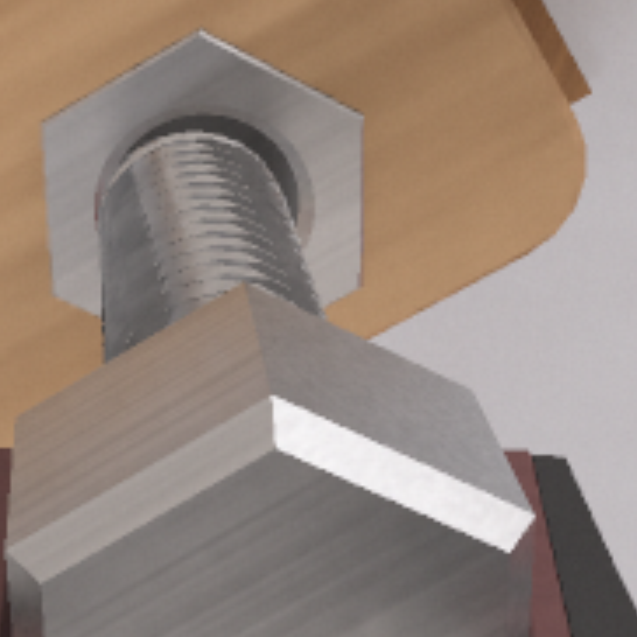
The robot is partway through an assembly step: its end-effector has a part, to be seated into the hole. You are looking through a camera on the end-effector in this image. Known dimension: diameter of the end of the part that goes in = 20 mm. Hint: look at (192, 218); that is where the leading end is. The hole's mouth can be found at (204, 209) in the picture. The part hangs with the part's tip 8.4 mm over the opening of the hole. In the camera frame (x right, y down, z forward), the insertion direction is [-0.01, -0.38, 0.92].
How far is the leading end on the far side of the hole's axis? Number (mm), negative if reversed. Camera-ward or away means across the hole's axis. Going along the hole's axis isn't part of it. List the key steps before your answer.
Leading end at (192, 218), hole at (204, 209)
Gap along the axis ≈ 8.4 mm
Pushed straight in, it lands at (192, 188)
Its miss has a component of 20.8 px nearer to the camera
Scale that way ≈ 8.51 px/mm
Offset = 20.8 / 8.51 = 2.4 mm
Final answer: -2.4
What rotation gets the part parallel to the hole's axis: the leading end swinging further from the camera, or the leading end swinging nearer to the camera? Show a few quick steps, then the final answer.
Leading end at (192, 218)
50 mm back along its center line: (236, 452)
If it were straight, that would be at (188, 469)
The difference has a component of 16.9 px nearer to the camera
At about 11.49 px/mm, that's 16.9 / 11.49 = 1.5 mm
Its tail end leans asin(1.5 / 50) = 2° that way, so its leading end points further from the camera
Final answer: Nearer
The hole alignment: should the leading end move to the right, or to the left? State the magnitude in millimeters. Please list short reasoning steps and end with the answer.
Leading end at (192, 218), hole at (204, 209)
Gap along the axis ≈ 8.4 mm
Pushed straight in, it lands at (192, 188)
Its miss has a component of 12.2 px to the left
Scale that way ≈ 9.16 px/mm
Offset = 12.2 / 9.16 = 1.3 mm
Final answer: Right, 1.3 mm
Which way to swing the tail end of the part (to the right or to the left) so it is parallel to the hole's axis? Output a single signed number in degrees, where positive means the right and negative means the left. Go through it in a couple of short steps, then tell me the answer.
Leading end at (192, 218)
50 mm back along its center line: (236, 452)
If it were straight, that would be at (188, 469)
The difference has a component of 47.7 px to the right
At about 13.25 px/mm, that's 47.7 / 13.25 = 3.6 mm
Its tail end leans asin(3.6 / 50) = 4° that way, so its leading end points to the left
Final answer: -4
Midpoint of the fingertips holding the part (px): (257, 494)
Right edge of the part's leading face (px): (278, 216)
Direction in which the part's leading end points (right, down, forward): [-0.08, -0.36, 0.93]
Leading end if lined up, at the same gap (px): (204, 239)
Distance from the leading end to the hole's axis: 2.8 mm
